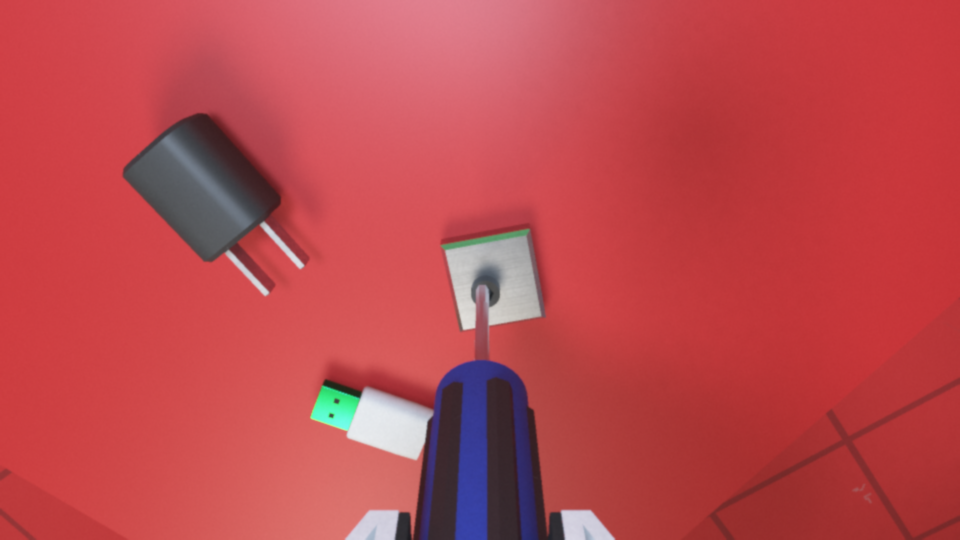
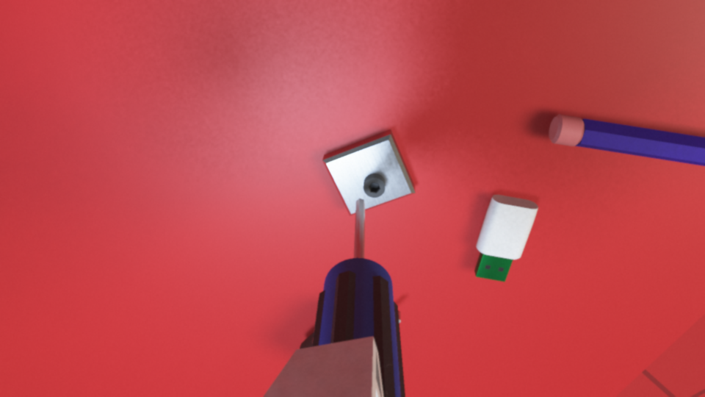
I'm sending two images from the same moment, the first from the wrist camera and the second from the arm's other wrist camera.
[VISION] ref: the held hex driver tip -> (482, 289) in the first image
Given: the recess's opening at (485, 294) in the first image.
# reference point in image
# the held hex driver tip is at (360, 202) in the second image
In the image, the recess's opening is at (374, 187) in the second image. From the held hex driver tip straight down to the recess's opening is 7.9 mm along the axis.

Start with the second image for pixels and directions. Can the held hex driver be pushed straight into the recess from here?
Not yet. Swing the held hex driver's back end 3° left, pivoting on its leading end. Twist it 11° counterclockwise, as seen from its back end. Move the held hex driver 4 mm right and 2 mm toward the camera. Then guide it straight in.
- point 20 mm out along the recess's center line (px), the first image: (484, 326)
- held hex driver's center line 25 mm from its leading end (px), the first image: (482, 336)
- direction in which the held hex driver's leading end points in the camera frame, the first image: [0.01, -0.40, 0.92]
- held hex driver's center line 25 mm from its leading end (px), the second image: (359, 238)
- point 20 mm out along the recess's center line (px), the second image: (371, 214)
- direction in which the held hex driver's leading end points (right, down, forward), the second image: [0.02, -0.44, 0.90]
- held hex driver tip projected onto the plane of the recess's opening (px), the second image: (361, 191)
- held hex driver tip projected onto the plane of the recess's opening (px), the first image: (482, 278)

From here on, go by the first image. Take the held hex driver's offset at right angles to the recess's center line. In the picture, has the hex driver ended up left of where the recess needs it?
Yes

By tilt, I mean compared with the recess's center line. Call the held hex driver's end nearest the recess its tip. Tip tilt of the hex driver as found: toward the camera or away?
As found, the tip is tilted 3° toward the camera.

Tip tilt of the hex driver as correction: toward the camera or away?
As correction, the tip should be tilted 3° away from the camera.
